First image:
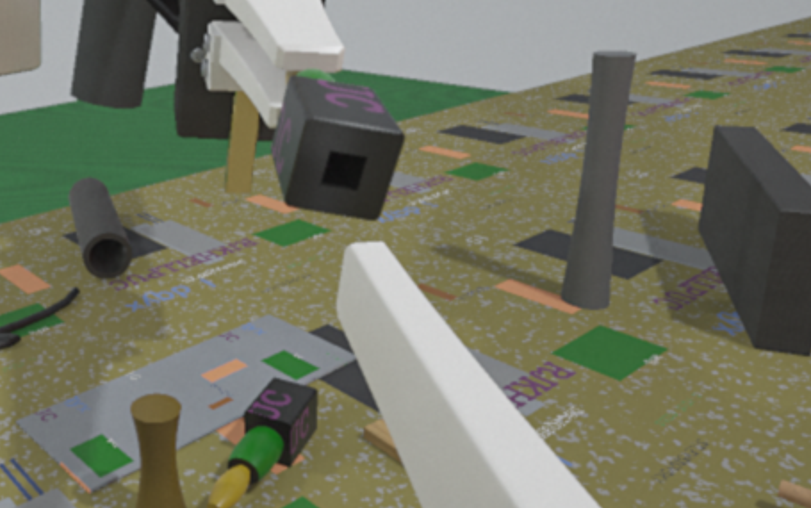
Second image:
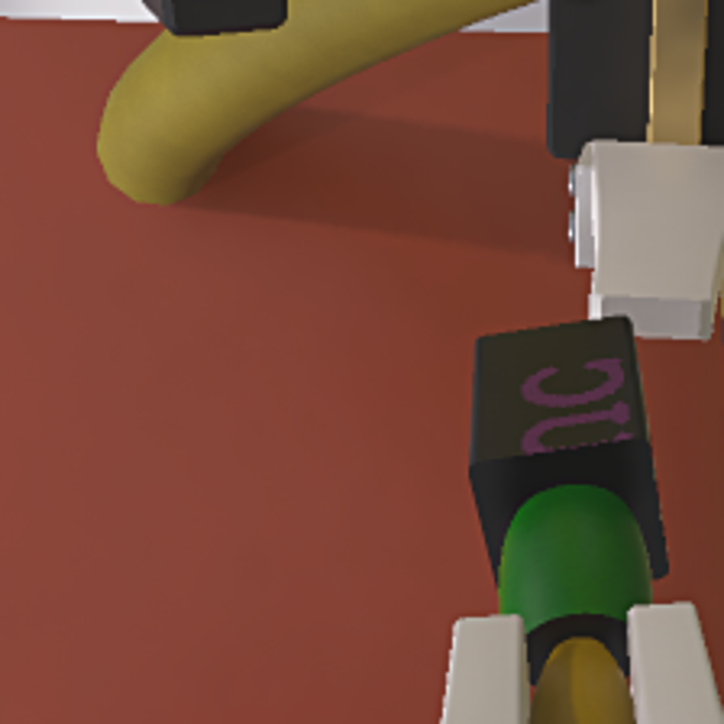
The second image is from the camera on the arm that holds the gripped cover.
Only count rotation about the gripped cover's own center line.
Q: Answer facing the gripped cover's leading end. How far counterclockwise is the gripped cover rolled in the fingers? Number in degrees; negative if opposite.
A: -6

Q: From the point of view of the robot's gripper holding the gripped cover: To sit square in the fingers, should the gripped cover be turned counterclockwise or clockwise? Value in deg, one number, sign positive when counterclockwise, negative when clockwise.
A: -6

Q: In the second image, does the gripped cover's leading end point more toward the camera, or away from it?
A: away

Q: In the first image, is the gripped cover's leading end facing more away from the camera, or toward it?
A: toward
